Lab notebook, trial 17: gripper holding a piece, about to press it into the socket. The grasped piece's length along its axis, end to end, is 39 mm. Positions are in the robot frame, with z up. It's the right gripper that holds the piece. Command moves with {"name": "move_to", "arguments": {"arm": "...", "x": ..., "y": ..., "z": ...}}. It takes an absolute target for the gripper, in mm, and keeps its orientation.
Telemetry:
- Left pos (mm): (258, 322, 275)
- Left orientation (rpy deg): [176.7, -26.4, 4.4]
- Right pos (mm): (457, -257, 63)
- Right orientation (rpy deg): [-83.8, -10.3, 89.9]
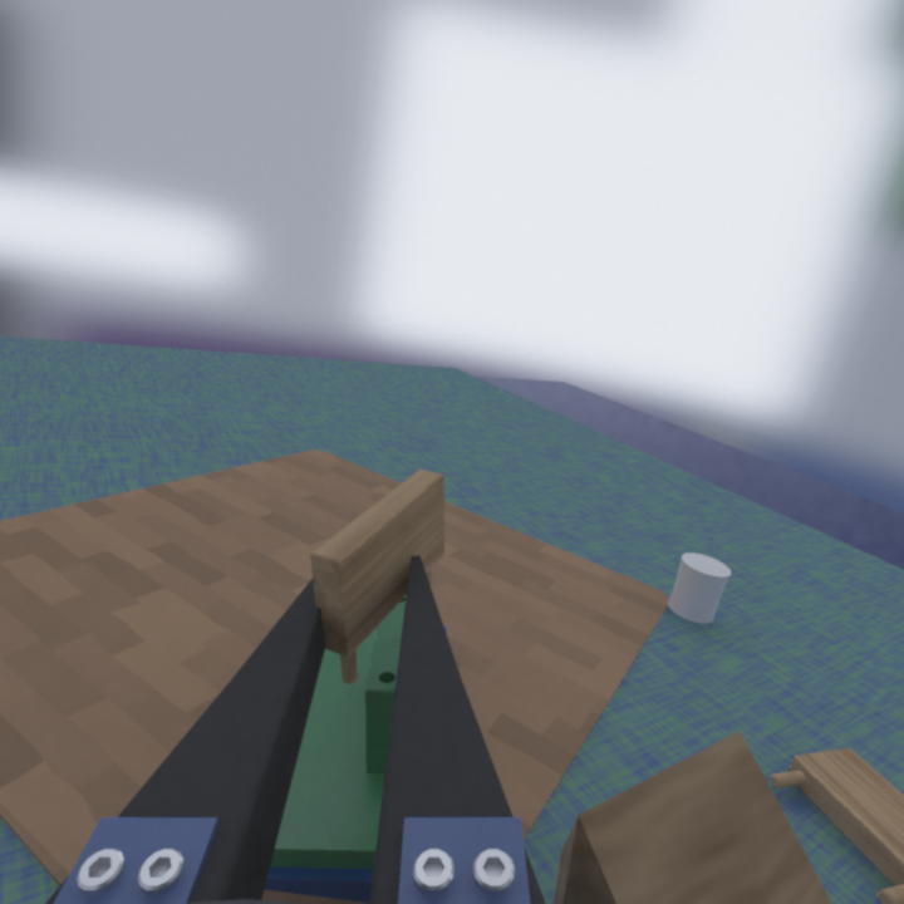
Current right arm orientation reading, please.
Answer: [-83.8, -10.3, 89.9]
